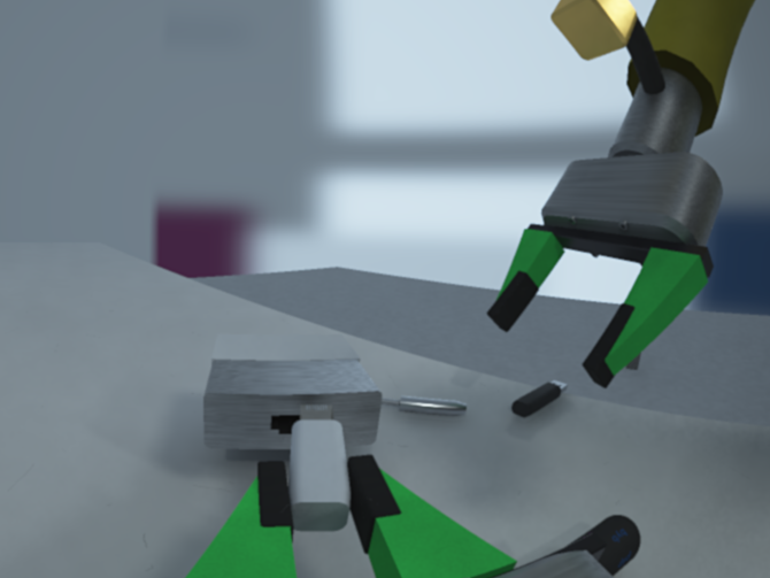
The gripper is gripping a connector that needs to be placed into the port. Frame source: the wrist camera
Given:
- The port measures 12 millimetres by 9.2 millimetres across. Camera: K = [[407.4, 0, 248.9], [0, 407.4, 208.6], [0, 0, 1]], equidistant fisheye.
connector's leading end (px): [315, 411]
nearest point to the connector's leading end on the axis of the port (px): [287, 432]
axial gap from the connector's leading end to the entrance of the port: 7.9 mm
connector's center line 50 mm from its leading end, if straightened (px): [343, 493]
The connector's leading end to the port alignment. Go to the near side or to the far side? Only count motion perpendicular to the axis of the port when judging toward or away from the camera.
far side
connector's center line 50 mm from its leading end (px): [318, 505]
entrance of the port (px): [286, 422]
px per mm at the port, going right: 2.5
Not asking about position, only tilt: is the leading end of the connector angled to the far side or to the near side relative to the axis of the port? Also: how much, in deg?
near side, 2.9°
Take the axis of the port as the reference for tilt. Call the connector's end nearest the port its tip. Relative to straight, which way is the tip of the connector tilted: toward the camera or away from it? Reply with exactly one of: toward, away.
toward
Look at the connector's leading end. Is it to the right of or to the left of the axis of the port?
right
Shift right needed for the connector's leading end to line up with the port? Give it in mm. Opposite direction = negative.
-12.0
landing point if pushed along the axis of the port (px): [312, 402]
